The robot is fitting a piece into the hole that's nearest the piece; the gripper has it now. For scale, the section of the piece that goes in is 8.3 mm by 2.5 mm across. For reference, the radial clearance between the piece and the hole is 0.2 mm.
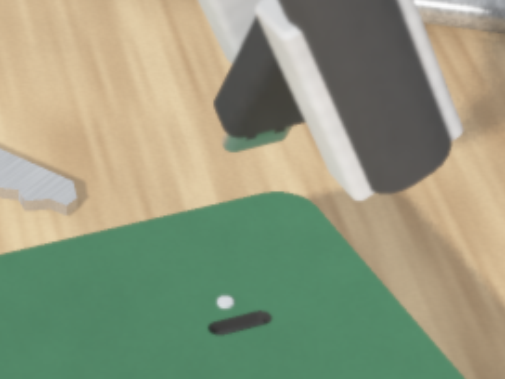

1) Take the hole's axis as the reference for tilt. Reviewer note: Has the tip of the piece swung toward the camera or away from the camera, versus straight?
The tip has swung 26° away from the camera.
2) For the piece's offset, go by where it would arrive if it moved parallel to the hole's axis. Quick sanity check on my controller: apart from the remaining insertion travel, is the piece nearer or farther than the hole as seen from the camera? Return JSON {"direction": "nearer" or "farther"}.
{"direction": "nearer"}
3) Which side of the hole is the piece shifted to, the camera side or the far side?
The camera side, 2.0 mm.
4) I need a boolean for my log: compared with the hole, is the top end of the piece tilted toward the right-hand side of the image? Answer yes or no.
yes
